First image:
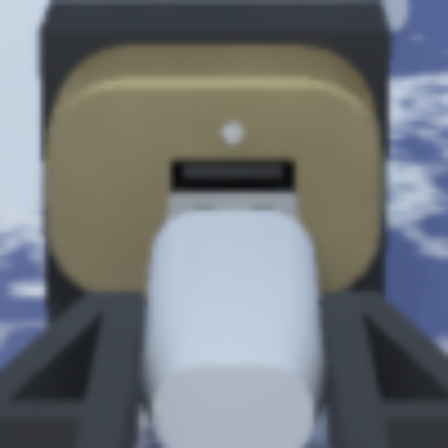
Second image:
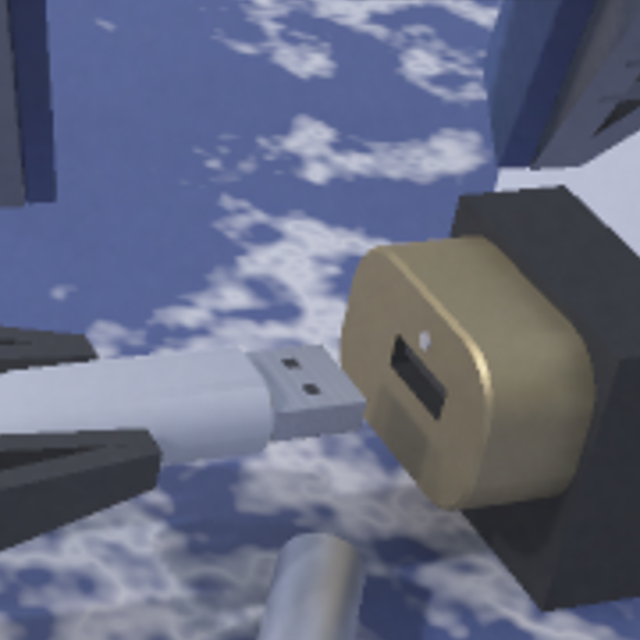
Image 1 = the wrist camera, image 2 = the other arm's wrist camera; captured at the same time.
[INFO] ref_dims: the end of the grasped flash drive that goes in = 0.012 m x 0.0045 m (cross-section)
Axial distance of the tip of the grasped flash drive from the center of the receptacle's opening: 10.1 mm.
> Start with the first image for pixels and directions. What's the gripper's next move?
It's lined up and straight, so push it straight in.
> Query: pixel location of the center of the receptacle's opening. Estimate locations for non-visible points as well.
(232, 182)
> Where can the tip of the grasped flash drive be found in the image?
(232, 215)
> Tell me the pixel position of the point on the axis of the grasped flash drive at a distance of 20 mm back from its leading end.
(232, 291)
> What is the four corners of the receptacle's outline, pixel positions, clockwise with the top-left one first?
(170, 159), (295, 159), (295, 205), (170, 205)
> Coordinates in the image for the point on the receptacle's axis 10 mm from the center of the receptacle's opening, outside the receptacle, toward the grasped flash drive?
(232, 215)
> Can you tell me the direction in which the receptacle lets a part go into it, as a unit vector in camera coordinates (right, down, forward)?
[0.00, -0.31, 0.95]
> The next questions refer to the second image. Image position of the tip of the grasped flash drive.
(341, 386)
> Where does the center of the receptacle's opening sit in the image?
(417, 377)
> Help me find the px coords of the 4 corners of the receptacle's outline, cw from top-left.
(397, 332), (447, 390), (438, 423), (389, 364)
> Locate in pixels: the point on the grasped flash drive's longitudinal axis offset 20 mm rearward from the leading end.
(185, 406)
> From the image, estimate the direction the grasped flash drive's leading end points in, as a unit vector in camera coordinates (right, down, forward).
[0.95, -0.10, 0.30]
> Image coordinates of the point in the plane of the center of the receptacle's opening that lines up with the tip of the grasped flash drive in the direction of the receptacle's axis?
(417, 377)
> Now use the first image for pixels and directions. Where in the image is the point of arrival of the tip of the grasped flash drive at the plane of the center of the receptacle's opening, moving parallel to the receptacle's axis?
(232, 182)
